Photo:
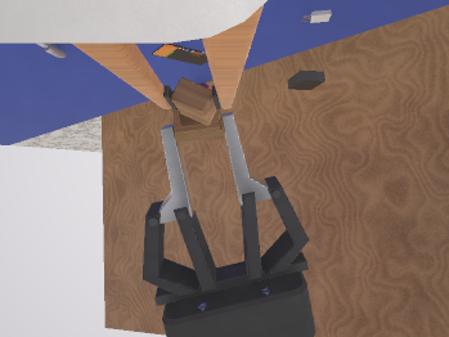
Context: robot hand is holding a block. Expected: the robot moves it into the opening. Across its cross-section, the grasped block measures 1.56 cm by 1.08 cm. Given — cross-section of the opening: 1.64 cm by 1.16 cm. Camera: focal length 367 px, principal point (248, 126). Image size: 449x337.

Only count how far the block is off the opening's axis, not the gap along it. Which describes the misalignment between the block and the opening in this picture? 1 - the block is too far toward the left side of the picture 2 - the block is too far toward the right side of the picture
2

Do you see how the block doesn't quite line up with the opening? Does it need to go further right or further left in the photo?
It needs to go further left.

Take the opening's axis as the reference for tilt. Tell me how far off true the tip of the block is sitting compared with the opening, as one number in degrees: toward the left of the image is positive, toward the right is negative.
-3°

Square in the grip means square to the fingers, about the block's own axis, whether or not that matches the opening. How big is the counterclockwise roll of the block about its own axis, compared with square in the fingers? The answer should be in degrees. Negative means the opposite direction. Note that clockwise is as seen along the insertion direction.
-24

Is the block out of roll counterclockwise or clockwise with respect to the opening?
clockwise

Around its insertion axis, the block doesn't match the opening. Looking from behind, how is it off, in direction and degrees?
Clockwise by 33°
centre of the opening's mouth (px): (195, 112)
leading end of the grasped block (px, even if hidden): (199, 110)
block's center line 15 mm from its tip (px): (194, 101)
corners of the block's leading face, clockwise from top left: (190, 95), (217, 107), (208, 124), (181, 112)
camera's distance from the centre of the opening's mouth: 18.7 cm
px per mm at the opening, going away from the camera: 1.9
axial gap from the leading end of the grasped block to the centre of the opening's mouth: 7.9 mm
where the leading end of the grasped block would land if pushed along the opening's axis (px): (200, 114)
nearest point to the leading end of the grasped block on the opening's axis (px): (194, 108)
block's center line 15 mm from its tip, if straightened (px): (196, 100)
